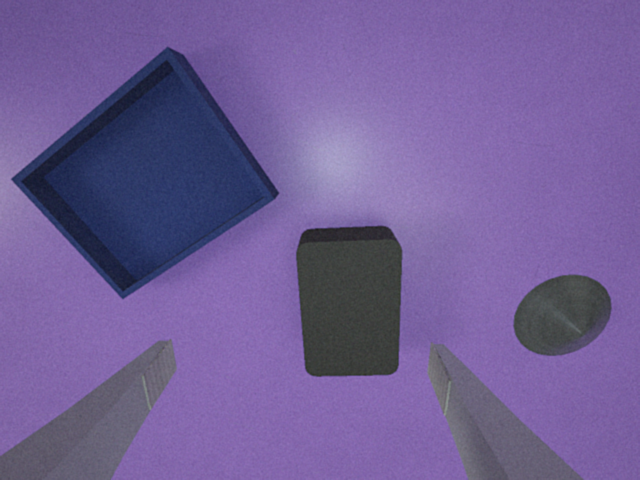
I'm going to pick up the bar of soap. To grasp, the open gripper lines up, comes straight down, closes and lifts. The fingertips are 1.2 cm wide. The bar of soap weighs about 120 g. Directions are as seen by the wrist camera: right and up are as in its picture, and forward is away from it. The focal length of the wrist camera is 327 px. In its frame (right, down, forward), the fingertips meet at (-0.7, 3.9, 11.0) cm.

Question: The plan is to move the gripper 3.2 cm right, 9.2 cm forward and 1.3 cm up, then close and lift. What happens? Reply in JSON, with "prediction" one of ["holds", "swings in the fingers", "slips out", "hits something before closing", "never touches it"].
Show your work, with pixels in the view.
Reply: Open fingertips: (291, 282) and (430, 283)
Their height above the table: 1.3 cm
Way in: clear.
The fingers overlap it by 1.4 cm from their tips.
Width at the pads: 5.8 cm
Once gripped, the pads press on it head-on.
Weight: about 120 g
Center of mass: (349, 302), 1.3 cm horizontally from the middle of where it's gripped
The pads can hold that.
Answer: {"prediction": "holds"}
